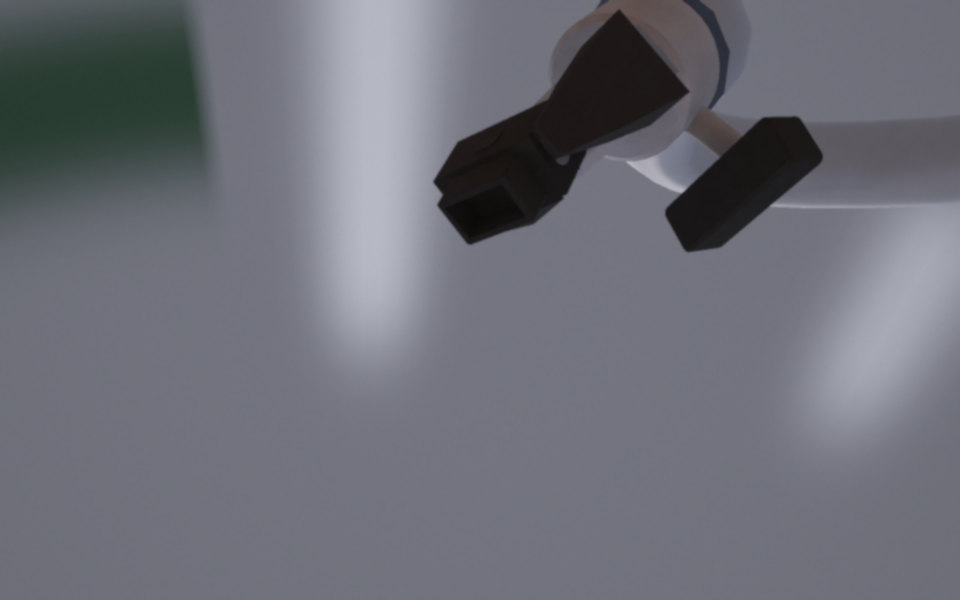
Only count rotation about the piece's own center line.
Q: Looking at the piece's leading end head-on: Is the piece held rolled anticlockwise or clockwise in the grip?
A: clockwise
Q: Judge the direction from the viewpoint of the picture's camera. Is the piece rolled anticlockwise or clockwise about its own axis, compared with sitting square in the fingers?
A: clockwise
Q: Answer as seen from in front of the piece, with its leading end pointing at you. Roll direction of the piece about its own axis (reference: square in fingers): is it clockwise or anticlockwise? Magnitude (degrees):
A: 16.9° clockwise
